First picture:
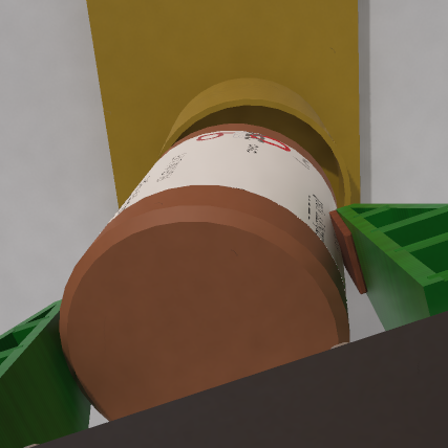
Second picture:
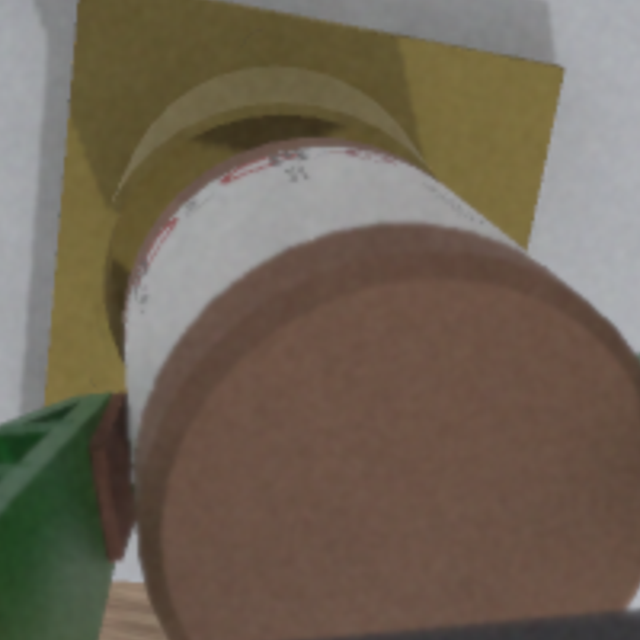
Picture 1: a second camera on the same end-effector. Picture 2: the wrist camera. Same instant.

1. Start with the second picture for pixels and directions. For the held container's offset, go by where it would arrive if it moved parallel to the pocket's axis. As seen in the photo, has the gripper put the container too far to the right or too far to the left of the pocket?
It has put it too far to the right.
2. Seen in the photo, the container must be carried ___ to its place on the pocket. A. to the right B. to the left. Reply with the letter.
B
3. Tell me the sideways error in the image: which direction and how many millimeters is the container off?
Right, 3 mm
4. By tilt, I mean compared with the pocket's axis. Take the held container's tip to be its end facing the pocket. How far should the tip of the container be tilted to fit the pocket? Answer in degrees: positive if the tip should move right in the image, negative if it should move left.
+6°
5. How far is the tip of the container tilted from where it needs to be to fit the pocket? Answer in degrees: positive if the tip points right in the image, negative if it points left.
-6°
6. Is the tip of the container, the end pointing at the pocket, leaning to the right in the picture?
No
